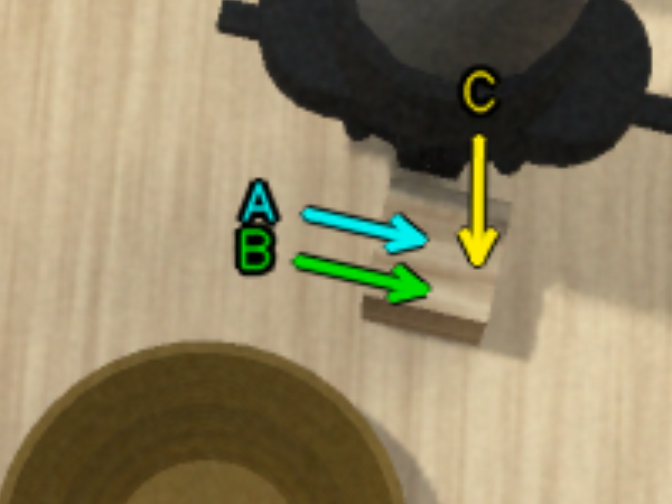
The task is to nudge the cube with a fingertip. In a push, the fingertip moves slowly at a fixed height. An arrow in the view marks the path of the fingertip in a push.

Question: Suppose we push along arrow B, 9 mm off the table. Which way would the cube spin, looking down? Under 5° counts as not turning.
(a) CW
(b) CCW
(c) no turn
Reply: b
